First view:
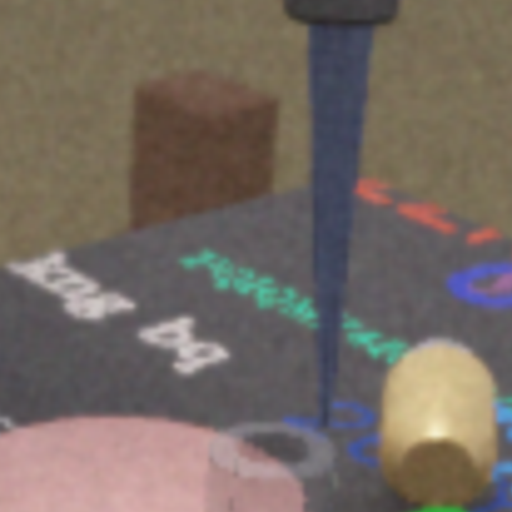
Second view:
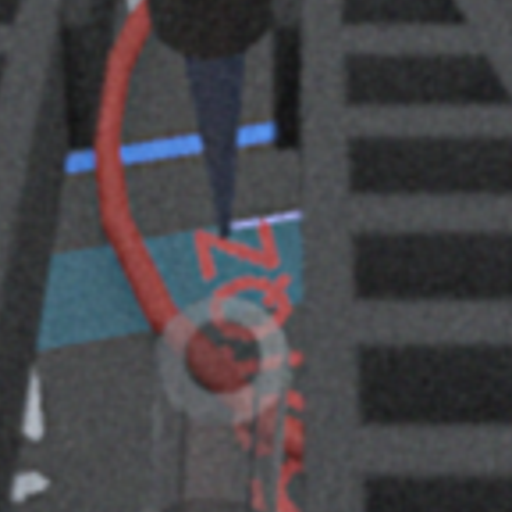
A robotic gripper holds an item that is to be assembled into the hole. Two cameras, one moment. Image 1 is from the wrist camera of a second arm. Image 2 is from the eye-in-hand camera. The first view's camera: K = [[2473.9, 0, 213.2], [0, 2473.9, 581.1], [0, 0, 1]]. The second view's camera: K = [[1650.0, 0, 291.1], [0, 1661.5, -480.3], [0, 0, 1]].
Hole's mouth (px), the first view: [273, 448]
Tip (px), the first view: [324, 425]
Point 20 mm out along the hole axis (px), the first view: [285, 296]
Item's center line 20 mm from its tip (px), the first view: [331, 258]
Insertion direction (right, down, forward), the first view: [-0.06, 0.87, 0.49]
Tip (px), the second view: [224, 233]
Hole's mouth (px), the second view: [222, 356]
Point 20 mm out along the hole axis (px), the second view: [228, 245]
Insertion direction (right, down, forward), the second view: [-0.05, 0.86, 0.51]
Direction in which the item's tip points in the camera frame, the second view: [0.00, 0.76, 0.65]
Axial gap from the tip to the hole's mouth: 7.7 mm
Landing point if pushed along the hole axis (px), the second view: [222, 274]
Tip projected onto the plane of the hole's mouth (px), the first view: [319, 484]
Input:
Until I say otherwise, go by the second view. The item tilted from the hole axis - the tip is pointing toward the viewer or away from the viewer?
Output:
Away
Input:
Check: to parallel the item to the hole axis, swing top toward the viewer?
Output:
No
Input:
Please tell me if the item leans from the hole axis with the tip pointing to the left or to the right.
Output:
Right
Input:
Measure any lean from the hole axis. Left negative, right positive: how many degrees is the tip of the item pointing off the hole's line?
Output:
3°
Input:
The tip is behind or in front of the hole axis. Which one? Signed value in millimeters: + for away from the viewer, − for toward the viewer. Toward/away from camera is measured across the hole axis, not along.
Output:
10.4
